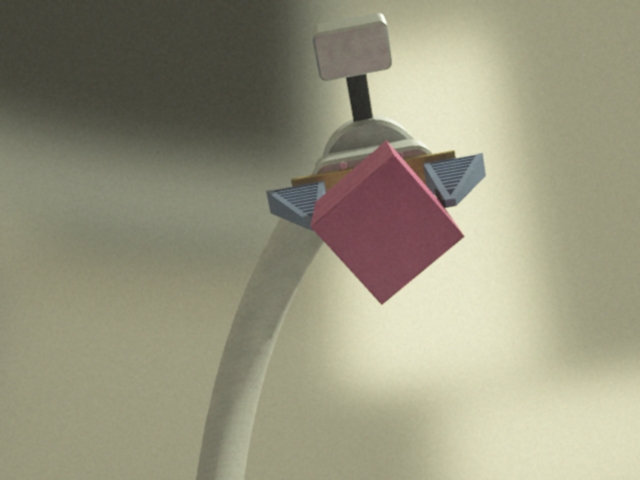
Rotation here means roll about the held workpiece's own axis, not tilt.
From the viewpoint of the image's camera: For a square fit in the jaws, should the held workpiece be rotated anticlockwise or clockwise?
Clockwise

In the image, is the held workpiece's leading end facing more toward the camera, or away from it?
Toward

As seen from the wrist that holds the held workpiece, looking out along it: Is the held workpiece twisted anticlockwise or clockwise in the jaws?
Clockwise

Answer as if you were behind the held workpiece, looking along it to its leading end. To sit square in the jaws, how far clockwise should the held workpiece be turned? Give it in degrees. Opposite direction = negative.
-31

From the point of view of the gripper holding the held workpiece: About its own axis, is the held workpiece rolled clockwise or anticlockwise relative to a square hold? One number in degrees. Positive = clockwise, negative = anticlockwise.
31
